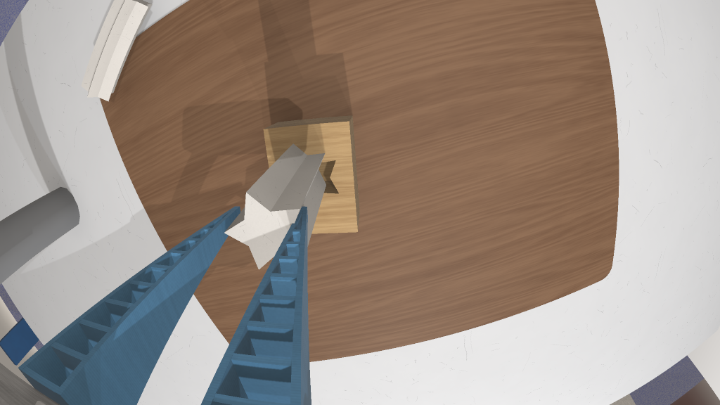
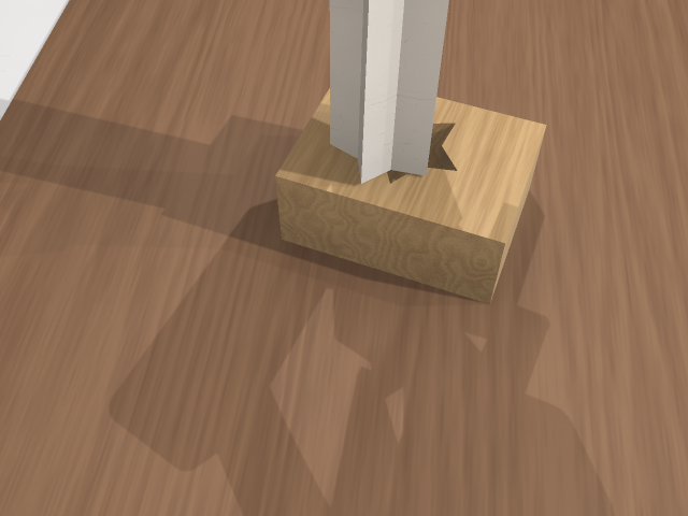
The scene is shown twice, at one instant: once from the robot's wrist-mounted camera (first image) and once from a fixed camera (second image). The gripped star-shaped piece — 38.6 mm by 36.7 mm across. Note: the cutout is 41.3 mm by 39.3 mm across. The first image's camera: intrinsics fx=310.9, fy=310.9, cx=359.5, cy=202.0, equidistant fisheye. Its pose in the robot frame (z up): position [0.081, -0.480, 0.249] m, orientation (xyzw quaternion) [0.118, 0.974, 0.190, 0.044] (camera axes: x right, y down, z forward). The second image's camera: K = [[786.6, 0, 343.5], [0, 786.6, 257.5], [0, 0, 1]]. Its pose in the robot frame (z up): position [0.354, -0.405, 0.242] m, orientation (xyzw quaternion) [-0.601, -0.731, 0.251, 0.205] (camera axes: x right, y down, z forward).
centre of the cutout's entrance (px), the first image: (313, 178)
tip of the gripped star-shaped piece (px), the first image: (303, 169)
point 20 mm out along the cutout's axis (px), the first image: (308, 187)
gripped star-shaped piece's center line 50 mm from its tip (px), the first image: (288, 193)
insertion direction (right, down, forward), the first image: [0.04, -0.38, 0.92]
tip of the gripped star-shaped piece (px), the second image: (384, 149)
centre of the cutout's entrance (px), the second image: (409, 144)
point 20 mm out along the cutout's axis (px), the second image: (413, 103)
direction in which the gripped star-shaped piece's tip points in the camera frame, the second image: [-0.01, 0.64, 0.77]
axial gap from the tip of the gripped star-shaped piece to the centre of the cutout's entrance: 1 mm
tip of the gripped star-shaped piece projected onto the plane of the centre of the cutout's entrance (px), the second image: (383, 150)
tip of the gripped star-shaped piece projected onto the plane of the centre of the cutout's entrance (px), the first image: (303, 169)
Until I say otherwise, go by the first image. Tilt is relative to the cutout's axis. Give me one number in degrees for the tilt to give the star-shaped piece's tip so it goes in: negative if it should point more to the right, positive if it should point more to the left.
-2°
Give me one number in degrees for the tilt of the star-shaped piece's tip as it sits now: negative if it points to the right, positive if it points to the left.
+2°
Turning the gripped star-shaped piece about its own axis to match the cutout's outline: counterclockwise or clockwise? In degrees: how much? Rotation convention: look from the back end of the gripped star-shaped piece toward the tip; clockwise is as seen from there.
counterclockwise, 4°
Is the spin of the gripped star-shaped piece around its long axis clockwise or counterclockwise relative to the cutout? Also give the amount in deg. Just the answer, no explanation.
clockwise, 4°
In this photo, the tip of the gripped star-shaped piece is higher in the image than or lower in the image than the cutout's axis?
higher
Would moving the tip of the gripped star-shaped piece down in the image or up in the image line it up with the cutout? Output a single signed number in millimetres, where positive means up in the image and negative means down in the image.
-7
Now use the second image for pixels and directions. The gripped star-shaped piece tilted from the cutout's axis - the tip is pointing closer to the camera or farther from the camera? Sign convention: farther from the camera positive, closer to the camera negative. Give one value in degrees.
-2
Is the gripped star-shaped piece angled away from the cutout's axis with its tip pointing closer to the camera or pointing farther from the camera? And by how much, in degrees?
closer, 2°
